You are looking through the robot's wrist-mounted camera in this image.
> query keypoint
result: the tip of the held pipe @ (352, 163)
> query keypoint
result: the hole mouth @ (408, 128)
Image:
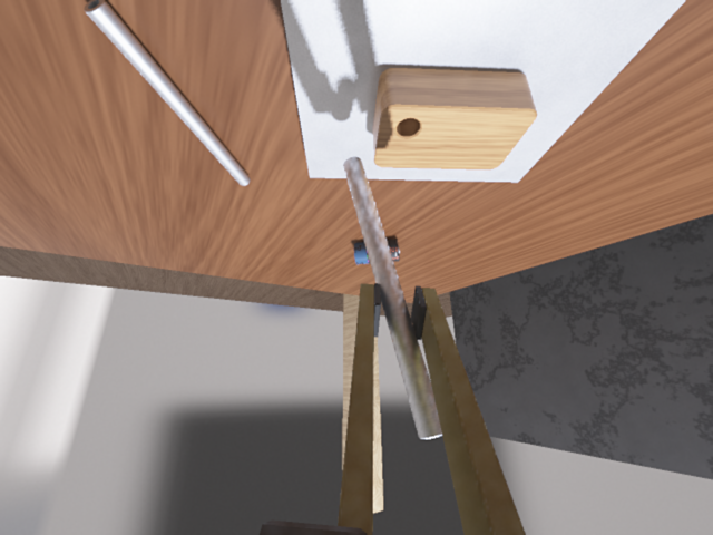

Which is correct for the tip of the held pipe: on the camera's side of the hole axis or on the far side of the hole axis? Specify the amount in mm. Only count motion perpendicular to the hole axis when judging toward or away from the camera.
Far side, 11.0 mm
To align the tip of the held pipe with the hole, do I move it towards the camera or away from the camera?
Towards
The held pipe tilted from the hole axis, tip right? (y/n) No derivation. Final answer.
No
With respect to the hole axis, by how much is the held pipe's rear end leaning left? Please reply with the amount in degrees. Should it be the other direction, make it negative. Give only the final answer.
-13.0
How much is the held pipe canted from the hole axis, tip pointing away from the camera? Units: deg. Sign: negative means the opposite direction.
1.0
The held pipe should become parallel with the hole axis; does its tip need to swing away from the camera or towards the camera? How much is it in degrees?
Towards, 1.0 deg
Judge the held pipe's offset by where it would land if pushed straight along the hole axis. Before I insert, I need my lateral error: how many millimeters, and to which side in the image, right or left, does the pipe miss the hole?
26.5 mm, left
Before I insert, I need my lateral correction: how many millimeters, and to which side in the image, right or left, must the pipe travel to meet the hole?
26.5 mm, right
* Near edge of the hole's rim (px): (409, 119)
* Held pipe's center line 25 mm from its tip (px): (365, 206)
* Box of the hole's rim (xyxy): [396, 119, 420, 137]
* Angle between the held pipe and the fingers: 45.0 deg
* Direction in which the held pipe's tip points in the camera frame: [-0.23, -0.90, 0.37]
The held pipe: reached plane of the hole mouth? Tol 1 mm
No
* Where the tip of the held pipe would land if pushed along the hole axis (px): (352, 151)
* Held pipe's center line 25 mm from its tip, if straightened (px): (353, 209)
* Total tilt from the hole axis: 13.1 deg
